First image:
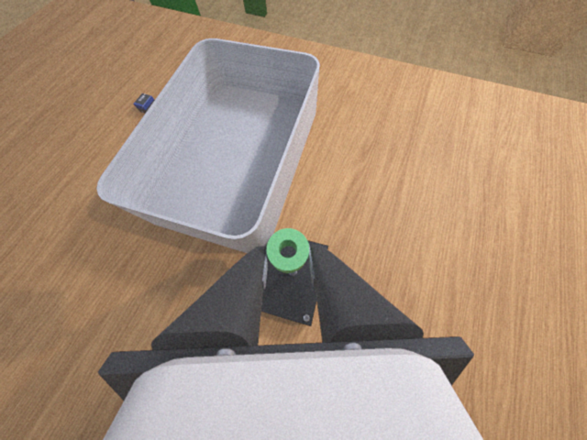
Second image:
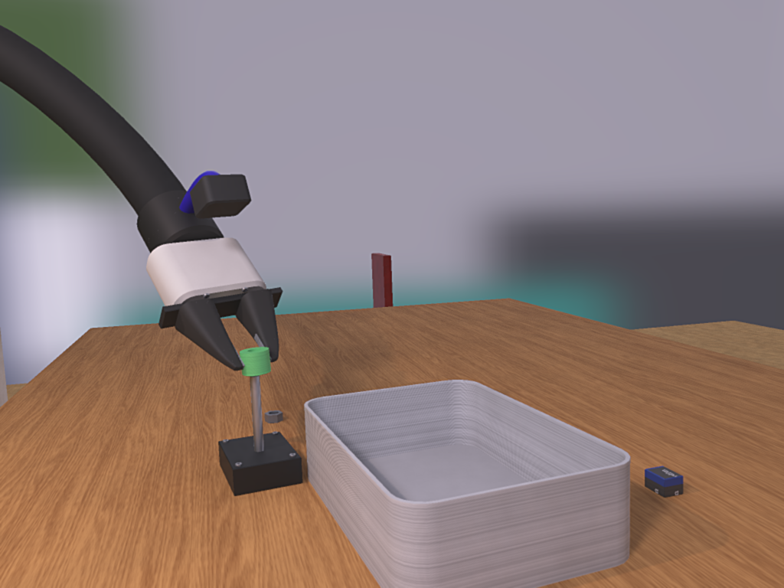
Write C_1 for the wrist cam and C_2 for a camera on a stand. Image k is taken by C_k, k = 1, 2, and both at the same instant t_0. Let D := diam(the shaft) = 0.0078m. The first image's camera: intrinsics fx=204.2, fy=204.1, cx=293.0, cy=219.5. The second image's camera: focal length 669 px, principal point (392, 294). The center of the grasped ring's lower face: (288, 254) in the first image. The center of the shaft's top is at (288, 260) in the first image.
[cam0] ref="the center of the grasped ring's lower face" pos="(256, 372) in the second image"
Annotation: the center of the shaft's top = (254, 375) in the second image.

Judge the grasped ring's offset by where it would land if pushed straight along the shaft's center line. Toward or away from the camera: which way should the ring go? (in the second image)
Away from the camera
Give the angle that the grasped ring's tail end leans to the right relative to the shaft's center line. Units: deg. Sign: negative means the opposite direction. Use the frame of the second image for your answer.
-3.1
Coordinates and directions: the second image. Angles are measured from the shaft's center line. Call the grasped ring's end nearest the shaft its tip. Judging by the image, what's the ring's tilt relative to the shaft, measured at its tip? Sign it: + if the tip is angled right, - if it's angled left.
3.1°
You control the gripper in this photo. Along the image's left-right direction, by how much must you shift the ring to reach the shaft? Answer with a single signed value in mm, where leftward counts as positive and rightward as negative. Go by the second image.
+1.7 mm
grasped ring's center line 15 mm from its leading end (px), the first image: (288, 249)
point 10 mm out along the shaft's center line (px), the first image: (287, 258)
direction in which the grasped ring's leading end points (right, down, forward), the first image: [-0.01, 0.32, 0.95]
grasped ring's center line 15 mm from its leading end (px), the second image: (254, 353)
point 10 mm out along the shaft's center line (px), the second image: (253, 363)
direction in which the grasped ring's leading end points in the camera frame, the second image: [0.09, 0.99, 0.13]
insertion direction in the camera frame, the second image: [0.04, 0.99, 0.12]
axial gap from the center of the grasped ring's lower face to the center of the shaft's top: 3.1 mm
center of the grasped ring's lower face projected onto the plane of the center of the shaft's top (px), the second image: (256, 376)
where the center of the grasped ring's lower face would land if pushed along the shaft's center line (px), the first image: (288, 255)
